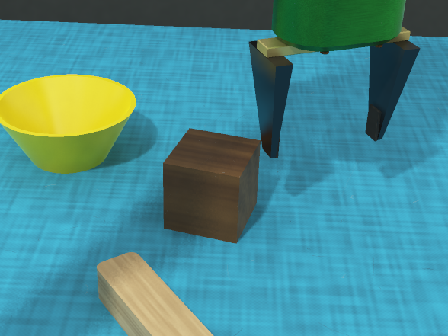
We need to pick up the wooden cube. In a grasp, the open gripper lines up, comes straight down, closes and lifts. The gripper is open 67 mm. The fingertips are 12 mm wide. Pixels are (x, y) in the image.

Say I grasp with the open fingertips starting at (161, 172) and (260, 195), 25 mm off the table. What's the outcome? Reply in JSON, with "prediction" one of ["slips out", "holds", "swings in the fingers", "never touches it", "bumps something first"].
{"prediction": "holds"}
